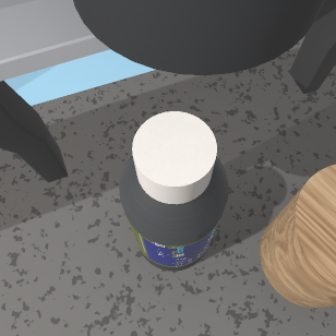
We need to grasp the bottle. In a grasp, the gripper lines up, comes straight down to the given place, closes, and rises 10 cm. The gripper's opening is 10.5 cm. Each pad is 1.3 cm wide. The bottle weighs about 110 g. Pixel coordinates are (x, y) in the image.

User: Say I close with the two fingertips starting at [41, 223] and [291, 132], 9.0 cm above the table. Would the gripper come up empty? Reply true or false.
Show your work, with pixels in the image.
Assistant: Way in: clear.
The fingers overlap it by 2.5 cm from their tips.
Width at the pads: 3.3 cm
Once gripped, the pads press on it about 30° from head-on.
Weight: about 110 g
Center of mass: [173, 208], 0.1 cm horizontally from the middle of where it's gripped
The pads can hold that.
Answer: false
